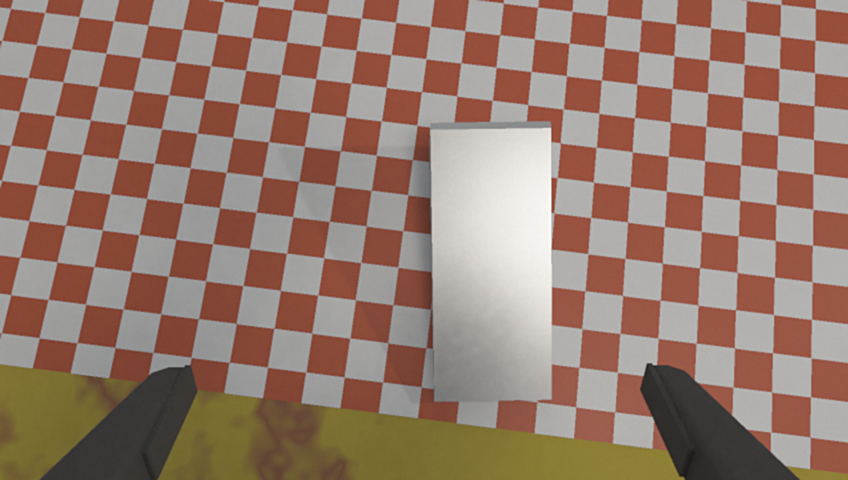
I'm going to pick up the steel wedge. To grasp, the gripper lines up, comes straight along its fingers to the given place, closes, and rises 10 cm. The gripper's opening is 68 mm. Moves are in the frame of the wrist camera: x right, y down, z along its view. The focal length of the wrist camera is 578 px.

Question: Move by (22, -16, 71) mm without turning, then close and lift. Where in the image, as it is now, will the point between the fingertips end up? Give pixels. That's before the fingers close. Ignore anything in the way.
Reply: (502, 256)

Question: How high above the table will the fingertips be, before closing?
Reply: 15 mm

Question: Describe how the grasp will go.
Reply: The fingers miss it, and close on air.
